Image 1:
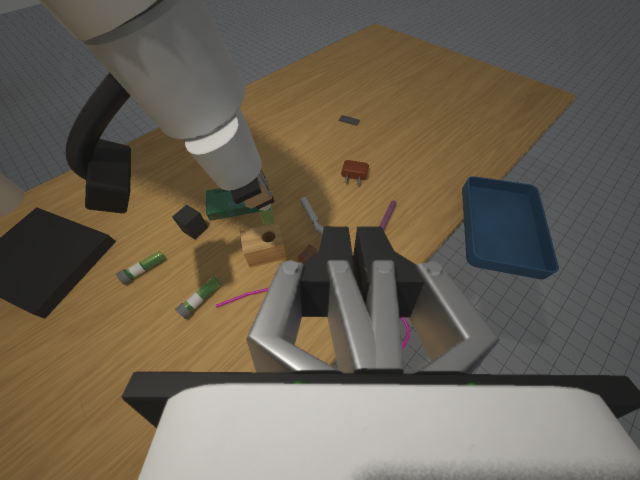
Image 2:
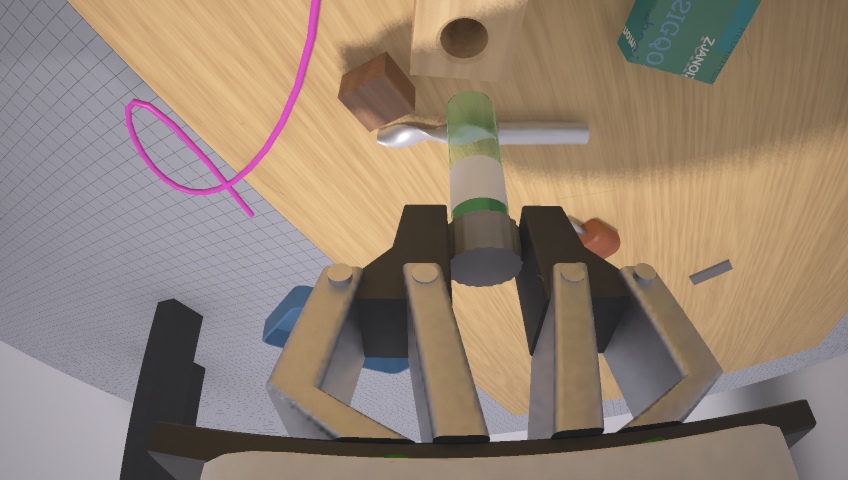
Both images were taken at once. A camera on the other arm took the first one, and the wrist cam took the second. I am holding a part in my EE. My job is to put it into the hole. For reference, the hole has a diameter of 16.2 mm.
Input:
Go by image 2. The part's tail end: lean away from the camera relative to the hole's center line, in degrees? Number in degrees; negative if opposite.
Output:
0
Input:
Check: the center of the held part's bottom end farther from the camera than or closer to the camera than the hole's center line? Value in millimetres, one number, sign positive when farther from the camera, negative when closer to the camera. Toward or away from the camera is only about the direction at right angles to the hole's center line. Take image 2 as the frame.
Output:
4.9
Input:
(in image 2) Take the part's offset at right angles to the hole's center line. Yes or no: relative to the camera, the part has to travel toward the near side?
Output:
Yes
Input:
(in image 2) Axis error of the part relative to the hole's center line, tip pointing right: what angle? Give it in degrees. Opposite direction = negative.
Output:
0
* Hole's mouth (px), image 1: x=268, y=236
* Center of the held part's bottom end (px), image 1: x=268, y=220
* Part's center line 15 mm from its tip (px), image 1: x=266, y=212
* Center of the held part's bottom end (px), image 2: x=469, y=106
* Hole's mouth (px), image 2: x=464, y=41
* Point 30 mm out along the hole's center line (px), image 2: x=471, y=95
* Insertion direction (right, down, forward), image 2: [0.01, -0.82, 0.57]
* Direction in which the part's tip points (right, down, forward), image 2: [0.01, -0.82, 0.57]
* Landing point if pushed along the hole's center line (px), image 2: x=463, y=53
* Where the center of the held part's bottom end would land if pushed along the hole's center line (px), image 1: x=272, y=235
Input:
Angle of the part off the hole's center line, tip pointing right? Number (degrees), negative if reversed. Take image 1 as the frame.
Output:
0
